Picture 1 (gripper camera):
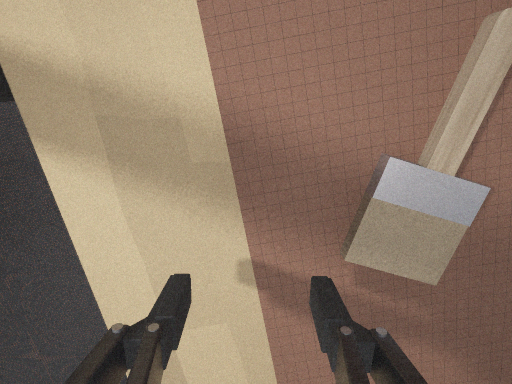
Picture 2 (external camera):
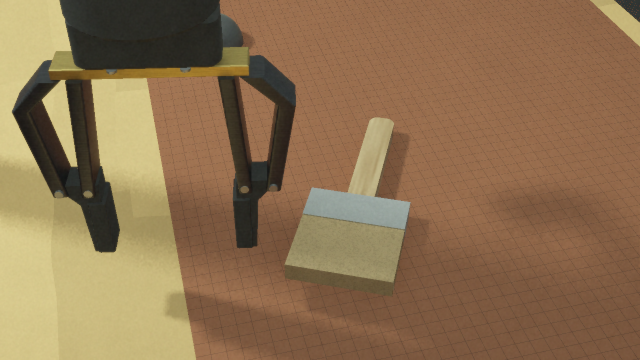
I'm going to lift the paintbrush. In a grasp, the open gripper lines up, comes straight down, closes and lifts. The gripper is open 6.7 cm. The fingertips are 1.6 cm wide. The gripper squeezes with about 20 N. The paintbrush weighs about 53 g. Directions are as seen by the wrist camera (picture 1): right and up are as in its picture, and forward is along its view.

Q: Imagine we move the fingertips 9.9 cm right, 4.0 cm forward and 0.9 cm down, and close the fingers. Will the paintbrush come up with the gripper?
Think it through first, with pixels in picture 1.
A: Open fingertips: (346, 283) and (443, 285)
Their height above the table: 0.5 cm
Way in: clear.
The fingers overlap it by 0.7 cm from their tips.
They only catch its edge, so the first finger pushes it aside.
Answer: No.

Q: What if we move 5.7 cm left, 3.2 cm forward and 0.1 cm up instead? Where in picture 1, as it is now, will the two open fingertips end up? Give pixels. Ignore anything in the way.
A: (115, 272) and (216, 274)

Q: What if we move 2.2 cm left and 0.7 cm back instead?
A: (148, 291) and (271, 293)
